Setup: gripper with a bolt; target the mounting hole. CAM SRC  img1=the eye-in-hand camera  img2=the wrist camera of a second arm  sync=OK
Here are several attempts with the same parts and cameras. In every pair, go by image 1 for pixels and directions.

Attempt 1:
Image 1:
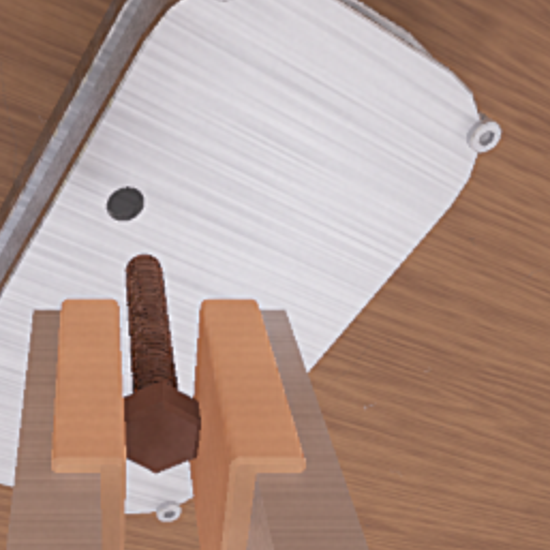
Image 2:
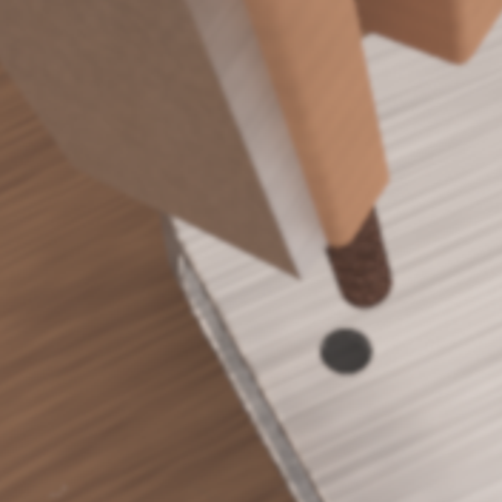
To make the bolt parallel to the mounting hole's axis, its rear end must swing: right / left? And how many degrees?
7° right

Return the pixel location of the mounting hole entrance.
(125, 204)

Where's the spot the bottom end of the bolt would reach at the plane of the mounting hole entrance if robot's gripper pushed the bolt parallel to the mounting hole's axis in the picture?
(122, 214)

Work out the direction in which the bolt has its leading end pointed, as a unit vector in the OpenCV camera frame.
[0.00, -0.58, 0.81]

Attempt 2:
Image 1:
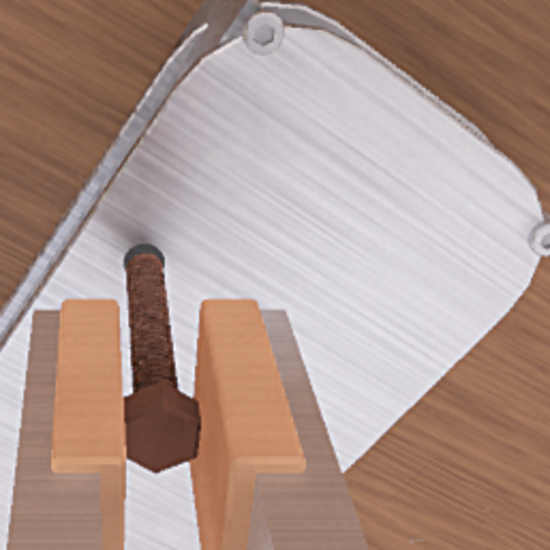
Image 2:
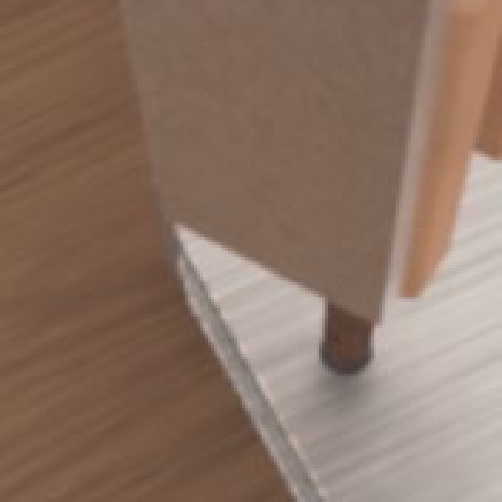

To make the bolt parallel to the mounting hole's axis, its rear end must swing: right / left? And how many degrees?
0°

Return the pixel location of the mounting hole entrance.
(144, 262)

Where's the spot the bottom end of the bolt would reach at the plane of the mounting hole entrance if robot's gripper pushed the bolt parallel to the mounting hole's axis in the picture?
(144, 263)

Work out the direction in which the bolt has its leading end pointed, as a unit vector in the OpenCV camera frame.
[0.00, -0.58, 0.81]

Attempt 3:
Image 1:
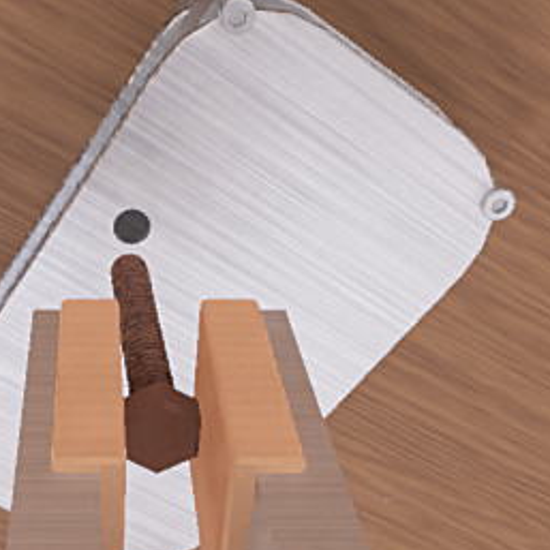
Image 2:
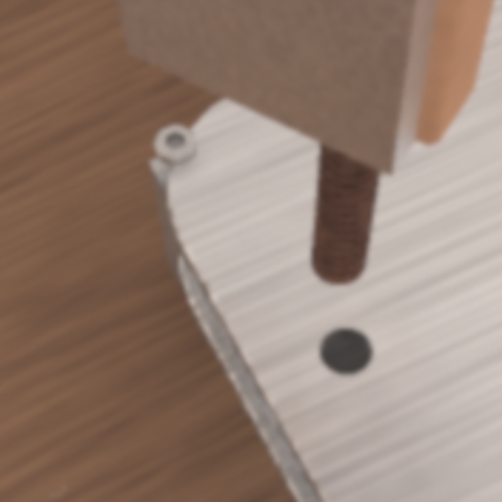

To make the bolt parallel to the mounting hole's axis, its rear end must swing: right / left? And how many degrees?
3° left

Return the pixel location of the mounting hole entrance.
(131, 226)

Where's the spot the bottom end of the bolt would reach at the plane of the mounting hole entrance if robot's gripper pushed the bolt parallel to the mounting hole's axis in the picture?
(125, 219)

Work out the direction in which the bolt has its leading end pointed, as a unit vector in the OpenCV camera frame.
[-0.06, -0.58, 0.81]

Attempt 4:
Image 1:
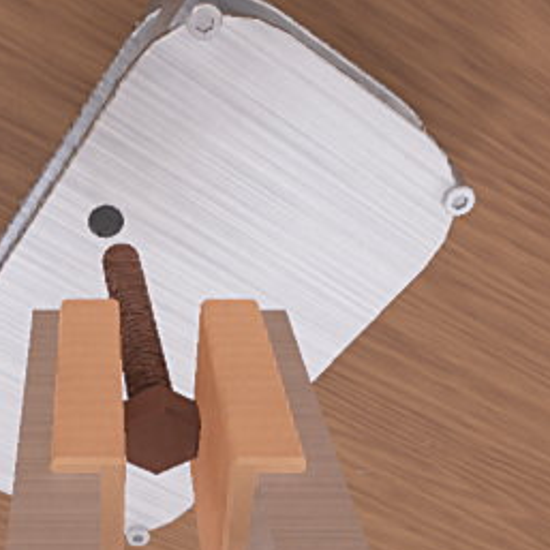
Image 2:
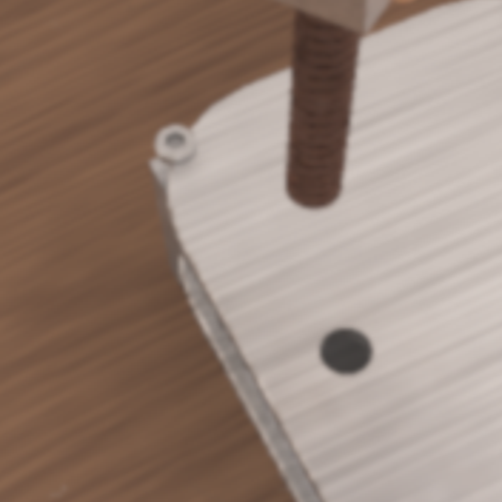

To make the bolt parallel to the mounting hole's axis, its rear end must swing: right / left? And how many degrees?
5° left

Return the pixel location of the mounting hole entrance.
(105, 221)

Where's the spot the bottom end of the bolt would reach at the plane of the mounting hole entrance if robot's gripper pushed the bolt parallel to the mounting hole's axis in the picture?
(117, 188)

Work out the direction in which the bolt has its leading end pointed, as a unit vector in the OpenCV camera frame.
[-0.09, -0.62, 0.78]
